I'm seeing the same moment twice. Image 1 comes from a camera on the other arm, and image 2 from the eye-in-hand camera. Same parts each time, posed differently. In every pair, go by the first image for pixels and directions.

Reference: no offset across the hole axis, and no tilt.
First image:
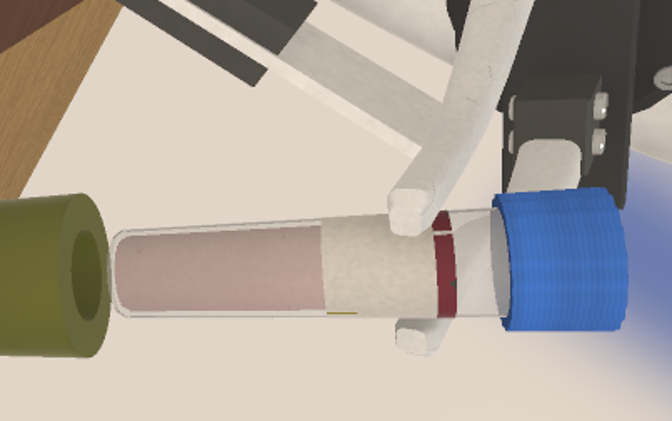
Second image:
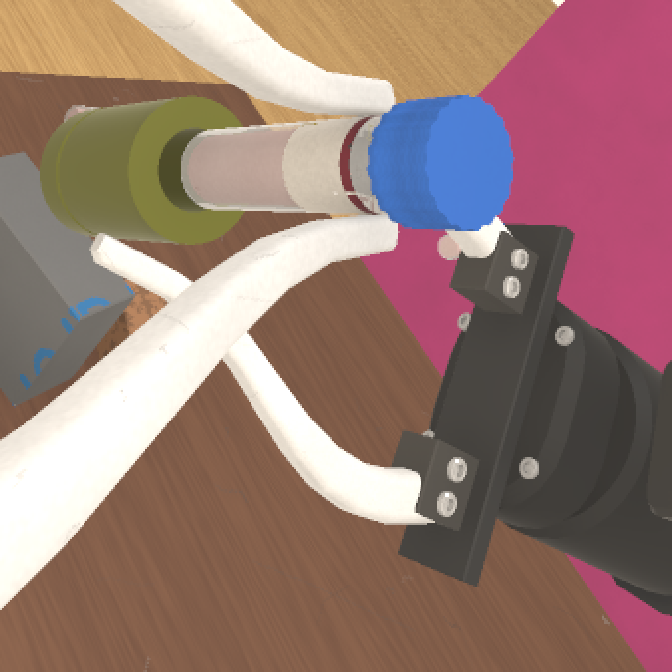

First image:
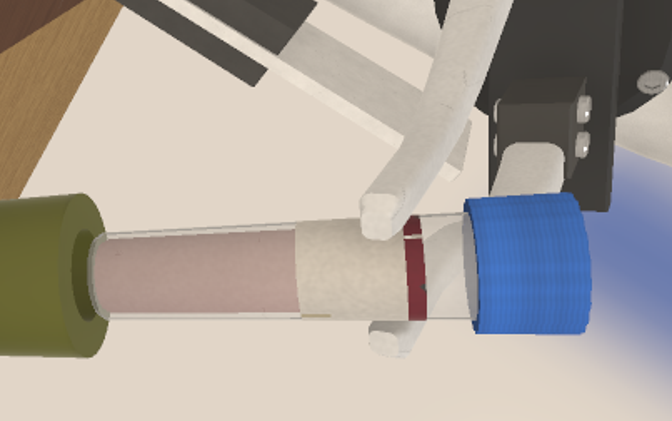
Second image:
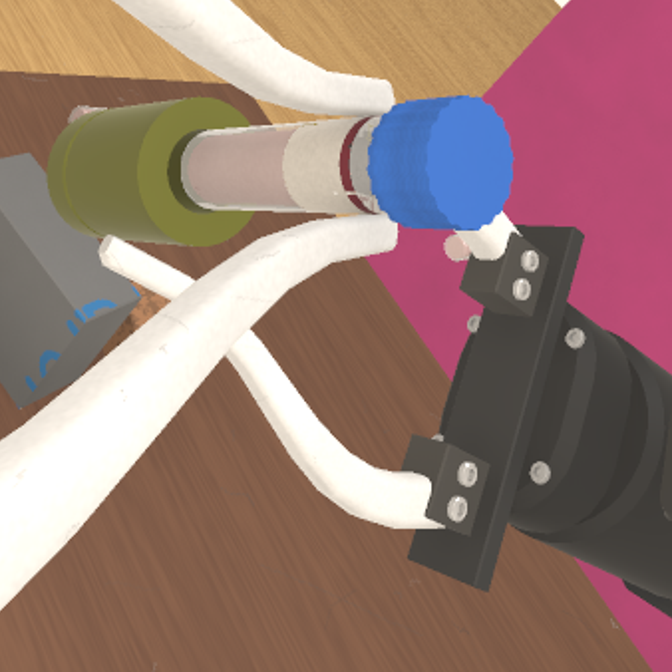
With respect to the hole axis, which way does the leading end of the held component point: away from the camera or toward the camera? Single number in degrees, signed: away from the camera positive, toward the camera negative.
0.1
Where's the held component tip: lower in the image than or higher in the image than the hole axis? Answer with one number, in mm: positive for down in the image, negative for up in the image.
0.3
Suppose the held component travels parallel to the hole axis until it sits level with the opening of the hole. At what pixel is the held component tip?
(87, 276)

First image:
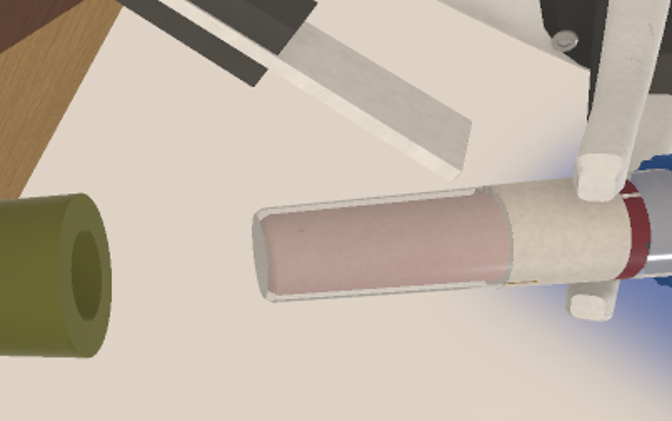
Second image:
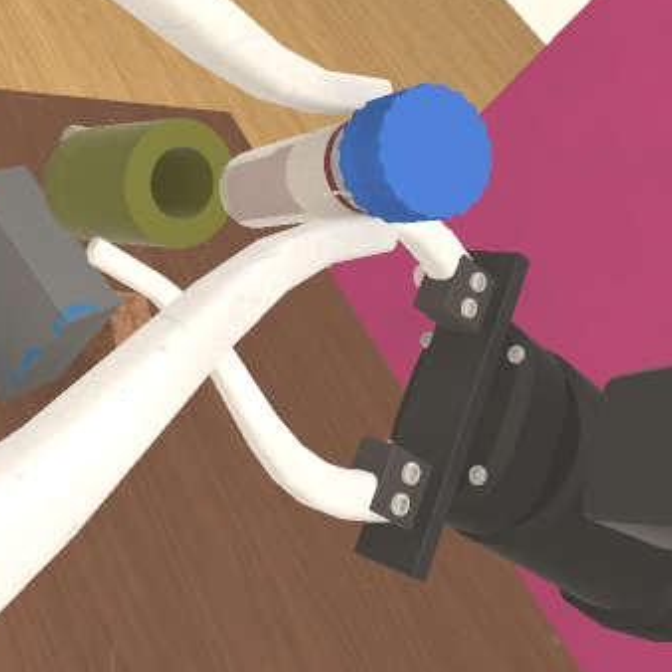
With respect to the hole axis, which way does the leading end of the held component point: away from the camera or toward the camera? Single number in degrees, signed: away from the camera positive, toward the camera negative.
-14.6
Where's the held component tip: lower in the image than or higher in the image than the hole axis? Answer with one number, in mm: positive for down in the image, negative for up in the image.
-1.9
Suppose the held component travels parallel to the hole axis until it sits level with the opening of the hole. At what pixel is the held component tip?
(88, 262)
